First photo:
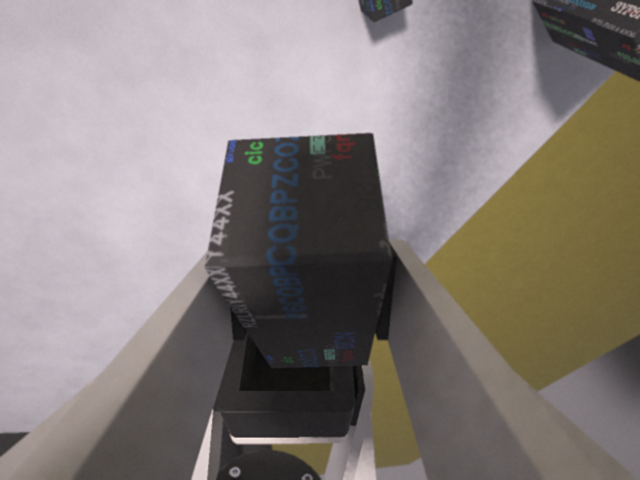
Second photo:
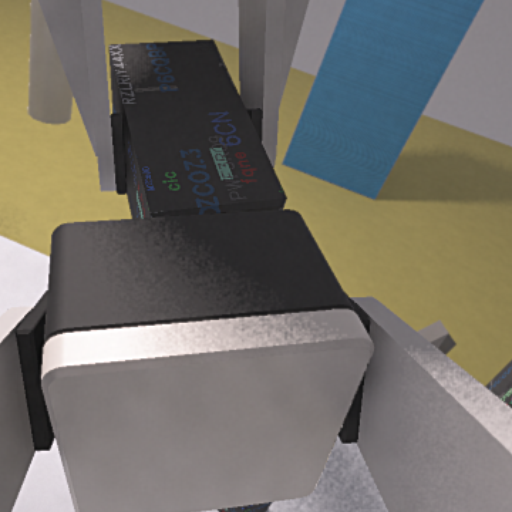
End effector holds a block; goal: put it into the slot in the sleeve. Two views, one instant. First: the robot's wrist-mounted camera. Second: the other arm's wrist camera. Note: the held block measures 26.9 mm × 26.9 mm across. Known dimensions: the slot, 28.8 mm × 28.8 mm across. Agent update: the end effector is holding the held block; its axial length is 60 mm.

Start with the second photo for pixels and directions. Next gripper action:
Tilt the block's back end 13° away from the viewer, pivoting on its leading end. Move the block 9.3 mm to the left and 2.4 mm toward the viewer. Then push it straight in.
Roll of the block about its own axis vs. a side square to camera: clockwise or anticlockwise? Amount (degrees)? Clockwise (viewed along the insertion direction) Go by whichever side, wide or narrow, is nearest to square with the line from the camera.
Anticlockwise, 18°
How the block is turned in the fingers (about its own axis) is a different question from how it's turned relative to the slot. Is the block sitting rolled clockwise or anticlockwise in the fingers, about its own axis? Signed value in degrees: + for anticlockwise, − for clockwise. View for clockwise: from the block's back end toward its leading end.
0
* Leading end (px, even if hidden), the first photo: (318, 321)
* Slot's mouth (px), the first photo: (289, 347)
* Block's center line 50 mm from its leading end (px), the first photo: (304, 225)
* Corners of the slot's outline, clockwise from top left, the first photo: (251, 310), (331, 310), (334, 390), (239, 391)
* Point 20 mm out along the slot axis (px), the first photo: (286, 313)
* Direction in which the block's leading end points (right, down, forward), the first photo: [0.05, 0.55, 0.84]
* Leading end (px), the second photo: (213, 254)
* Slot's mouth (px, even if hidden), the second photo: (178, 307)
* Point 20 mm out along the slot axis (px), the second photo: (165, 243)
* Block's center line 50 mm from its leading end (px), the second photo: (167, 110)
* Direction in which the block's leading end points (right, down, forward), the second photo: [0.21, 0.81, -0.55]
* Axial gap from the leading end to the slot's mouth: 15.1 mm
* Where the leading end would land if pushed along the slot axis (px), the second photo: (228, 304)
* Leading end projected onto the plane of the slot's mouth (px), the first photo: (318, 346)
